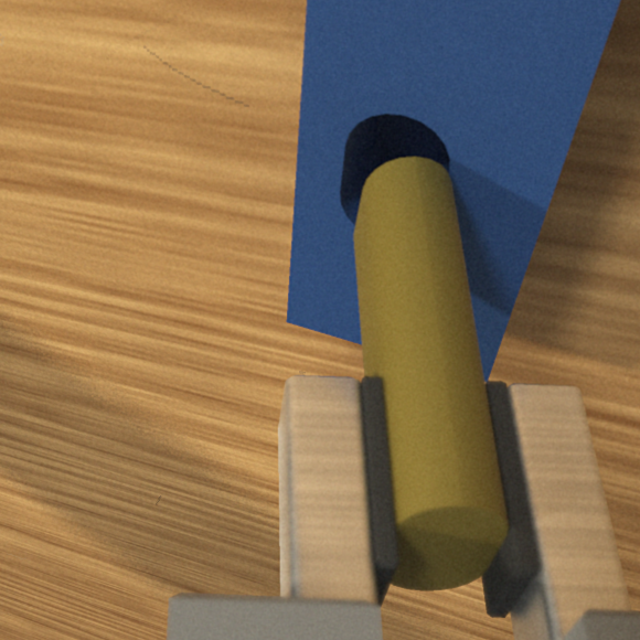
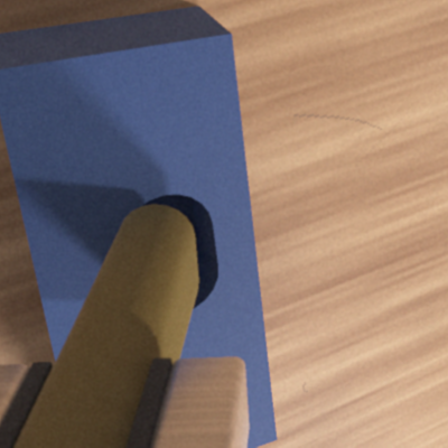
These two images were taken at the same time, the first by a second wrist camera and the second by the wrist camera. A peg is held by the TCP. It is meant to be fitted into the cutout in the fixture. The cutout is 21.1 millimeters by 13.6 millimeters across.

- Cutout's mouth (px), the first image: x=392, y=182
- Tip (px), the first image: x=400, y=213
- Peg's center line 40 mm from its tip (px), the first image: x=432, y=479
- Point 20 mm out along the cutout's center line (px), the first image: x=343, y=290
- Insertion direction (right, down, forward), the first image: [0.40, -0.76, 0.51]
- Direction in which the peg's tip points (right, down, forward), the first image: [0.04, -0.82, 0.57]
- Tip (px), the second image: x=159, y=259
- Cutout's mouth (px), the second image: x=172, y=256
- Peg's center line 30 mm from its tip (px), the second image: x=109, y=397
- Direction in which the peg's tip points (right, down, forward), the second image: [-0.06, -0.36, 0.93]
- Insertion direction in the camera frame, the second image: [-0.42, -0.31, 0.85]
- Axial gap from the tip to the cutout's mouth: 3.1 mm
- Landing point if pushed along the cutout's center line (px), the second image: x=155, y=249
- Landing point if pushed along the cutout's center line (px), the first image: x=407, y=197
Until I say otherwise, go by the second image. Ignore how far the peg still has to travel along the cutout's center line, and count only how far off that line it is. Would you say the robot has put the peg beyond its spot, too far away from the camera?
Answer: No
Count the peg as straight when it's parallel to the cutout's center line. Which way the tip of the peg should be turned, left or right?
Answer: It should be turned to the left.
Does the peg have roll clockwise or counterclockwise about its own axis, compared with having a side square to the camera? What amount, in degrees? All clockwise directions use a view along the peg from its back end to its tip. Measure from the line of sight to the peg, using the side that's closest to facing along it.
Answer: Counterclockwise, 22 deg
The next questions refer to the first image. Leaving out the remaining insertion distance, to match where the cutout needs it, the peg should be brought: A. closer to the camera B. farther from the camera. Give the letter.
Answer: A
